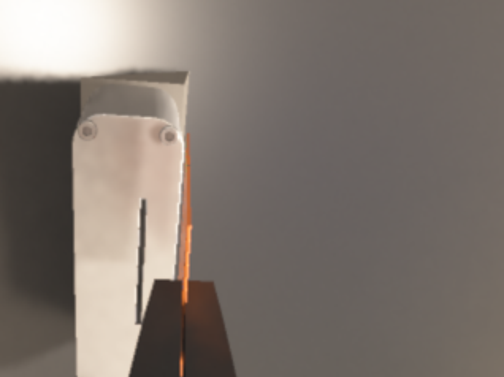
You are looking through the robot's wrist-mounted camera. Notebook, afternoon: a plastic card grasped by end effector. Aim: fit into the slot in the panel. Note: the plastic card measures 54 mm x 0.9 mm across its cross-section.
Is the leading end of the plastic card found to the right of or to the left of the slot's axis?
Right

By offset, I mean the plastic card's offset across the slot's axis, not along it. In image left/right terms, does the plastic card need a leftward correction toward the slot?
Yes

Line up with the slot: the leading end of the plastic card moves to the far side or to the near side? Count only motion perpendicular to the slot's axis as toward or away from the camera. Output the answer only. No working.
Far side

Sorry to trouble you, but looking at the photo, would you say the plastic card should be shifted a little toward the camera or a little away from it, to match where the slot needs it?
away

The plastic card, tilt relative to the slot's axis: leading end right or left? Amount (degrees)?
Right, 3.0°

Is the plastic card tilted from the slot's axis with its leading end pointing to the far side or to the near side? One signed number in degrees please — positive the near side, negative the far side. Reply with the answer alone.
-2.4

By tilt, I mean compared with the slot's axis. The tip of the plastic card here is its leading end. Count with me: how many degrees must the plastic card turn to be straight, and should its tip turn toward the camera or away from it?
2.4 degrees, toward the camera.

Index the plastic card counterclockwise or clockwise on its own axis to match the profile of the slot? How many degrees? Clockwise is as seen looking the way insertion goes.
Clockwise, 1.2°

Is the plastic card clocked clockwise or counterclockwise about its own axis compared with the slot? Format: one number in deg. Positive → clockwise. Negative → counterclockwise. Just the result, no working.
-1.2

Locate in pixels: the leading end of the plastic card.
[183, 208]

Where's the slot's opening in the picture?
[140, 265]

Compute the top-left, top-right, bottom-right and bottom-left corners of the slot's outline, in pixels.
[140, 198], [146, 199], [140, 324], [135, 324]

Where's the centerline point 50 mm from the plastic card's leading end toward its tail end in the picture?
[182, 268]

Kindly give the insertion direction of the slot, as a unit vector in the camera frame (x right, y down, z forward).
[-0.05, -0.52, 0.85]

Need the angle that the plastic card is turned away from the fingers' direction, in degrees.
0.0°

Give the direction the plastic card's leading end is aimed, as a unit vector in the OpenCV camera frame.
[0.00, -0.49, 0.87]

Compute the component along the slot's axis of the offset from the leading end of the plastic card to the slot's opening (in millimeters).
8.9 mm

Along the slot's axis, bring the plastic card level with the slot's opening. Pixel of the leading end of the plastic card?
[182, 199]
